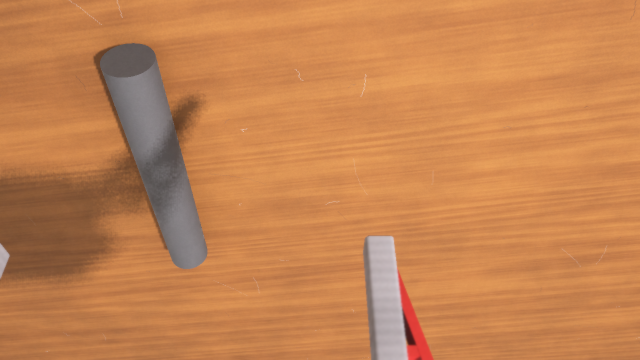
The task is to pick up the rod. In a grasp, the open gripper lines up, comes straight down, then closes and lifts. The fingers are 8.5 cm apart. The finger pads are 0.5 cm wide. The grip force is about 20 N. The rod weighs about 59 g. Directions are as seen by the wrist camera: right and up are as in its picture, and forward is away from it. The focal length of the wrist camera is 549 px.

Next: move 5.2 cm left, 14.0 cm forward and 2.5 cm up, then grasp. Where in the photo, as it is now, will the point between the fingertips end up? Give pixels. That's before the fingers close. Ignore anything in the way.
[149, 161]

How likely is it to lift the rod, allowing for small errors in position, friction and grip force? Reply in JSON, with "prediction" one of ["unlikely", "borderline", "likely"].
{"prediction": "unlikely"}

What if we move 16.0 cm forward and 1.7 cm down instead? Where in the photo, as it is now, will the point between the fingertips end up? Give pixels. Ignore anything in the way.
[259, 241]

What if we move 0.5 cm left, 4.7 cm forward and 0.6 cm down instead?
[203, 245]
